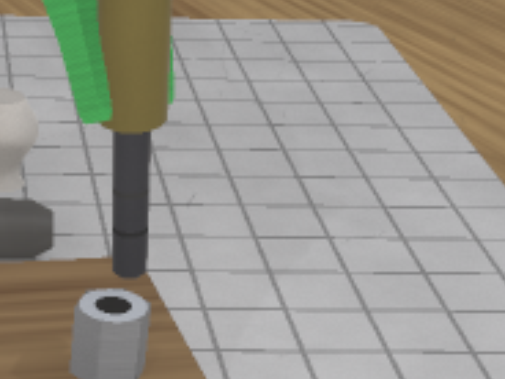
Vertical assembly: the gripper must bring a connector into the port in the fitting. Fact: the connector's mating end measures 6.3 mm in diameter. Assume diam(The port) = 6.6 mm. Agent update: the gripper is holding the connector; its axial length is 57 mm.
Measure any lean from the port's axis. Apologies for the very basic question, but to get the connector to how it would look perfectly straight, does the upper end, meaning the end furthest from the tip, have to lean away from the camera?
Yes
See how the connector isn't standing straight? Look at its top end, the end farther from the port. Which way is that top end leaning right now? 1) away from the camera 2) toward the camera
2
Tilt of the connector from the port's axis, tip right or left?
right
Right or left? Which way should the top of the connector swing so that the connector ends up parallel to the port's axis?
right
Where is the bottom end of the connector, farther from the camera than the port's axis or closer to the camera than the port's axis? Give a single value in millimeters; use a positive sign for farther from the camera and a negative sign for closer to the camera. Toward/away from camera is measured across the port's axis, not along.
10
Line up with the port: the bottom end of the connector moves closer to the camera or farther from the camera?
closer
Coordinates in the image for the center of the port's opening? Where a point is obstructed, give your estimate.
(113, 305)
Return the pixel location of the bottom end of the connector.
(129, 272)
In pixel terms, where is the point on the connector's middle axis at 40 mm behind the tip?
(133, 59)
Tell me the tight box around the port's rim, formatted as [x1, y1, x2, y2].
[94, 296, 131, 314]
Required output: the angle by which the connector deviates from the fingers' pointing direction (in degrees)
25.6°
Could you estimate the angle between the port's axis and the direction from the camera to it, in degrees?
62.0°
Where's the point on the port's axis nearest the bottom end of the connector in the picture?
(113, 297)
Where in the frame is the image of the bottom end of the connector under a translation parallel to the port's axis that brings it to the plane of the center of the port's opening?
(128, 280)
